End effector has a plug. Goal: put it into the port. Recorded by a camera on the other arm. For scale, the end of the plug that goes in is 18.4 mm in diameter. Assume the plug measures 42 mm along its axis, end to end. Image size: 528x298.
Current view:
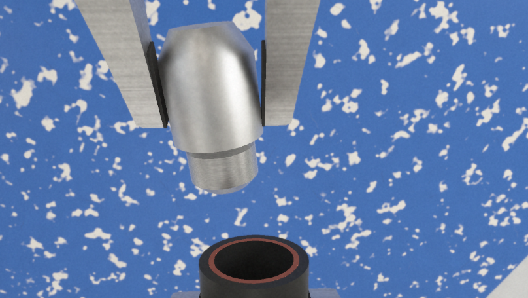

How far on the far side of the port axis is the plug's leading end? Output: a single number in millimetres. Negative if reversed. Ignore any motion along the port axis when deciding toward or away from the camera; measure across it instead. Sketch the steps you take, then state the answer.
Tip at (226, 182), port at (253, 258)
Gap along the axis ≈ 12.0 mm
Pushed straight in, it lands at (227, 223)
Its miss has a component of 36.1 px away from the camera
Scale that way ≈ 1.71 px/mm
Offset = 36.1 / 1.71 = 21.1 mm
=> 21.1
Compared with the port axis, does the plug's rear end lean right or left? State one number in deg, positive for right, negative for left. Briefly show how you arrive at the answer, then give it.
Tip at (226, 182)
30 mm back along its center line: (208, 74)
If it were straight, that would be at (222, 71)
The difference has a component of 12.7 px left
At about 3.98 px/mm, that's 12.7 / 3.98 = 3.2 mm
Its rear end leans asin(3.2 / 30) = 6° that way, so its tip points right
=> -6
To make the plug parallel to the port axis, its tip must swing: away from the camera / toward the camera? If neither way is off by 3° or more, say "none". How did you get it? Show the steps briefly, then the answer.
If it were straight, the plug would be seen about 72° from end-on
It's seen about 64° from end-on
Its rear end leans 72 - 64 = 8° toward the camera, so its tip points away from the camera
=> Toward
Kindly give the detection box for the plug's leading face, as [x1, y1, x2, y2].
[203, 172, 249, 194]
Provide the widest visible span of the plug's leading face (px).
46 px
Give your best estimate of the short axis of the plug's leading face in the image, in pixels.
20 px
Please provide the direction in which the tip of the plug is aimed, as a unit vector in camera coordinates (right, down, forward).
[0.11, 0.91, 0.39]
